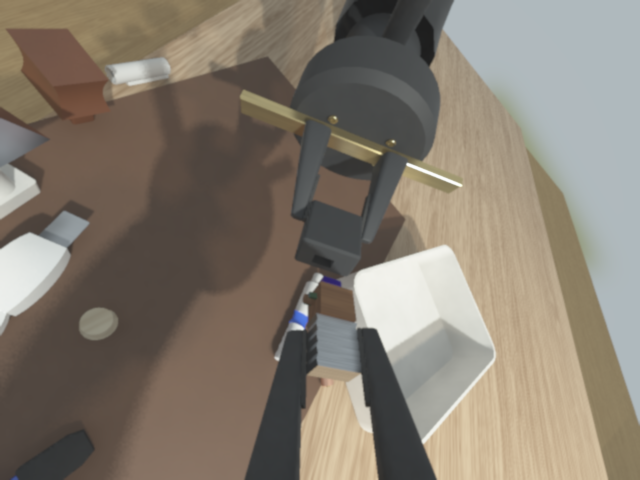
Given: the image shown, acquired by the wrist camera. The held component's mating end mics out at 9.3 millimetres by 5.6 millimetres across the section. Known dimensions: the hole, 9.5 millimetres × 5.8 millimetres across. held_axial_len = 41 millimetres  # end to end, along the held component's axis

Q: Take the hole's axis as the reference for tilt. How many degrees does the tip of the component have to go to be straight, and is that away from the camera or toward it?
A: 3°, toward the camera

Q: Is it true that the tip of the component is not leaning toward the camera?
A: Yes

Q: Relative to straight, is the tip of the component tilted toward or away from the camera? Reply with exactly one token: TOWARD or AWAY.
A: AWAY

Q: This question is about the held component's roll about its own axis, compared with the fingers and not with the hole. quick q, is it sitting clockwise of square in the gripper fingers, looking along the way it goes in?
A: yes

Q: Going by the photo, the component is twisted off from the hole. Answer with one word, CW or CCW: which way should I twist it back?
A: CCW

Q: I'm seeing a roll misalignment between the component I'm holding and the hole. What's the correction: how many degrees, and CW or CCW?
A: 7° CCW

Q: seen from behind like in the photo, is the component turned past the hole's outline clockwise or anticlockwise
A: clockwise

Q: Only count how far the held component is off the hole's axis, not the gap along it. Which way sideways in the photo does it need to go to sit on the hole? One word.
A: left

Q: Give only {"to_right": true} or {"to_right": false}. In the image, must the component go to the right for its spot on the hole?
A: {"to_right": false}

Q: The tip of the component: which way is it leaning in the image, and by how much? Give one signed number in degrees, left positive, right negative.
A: 9°

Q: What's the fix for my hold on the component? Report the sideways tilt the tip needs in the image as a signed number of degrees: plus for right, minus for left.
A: 9°

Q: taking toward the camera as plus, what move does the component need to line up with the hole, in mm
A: +7.7 mm

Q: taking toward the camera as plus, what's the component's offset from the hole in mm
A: -7.7 mm
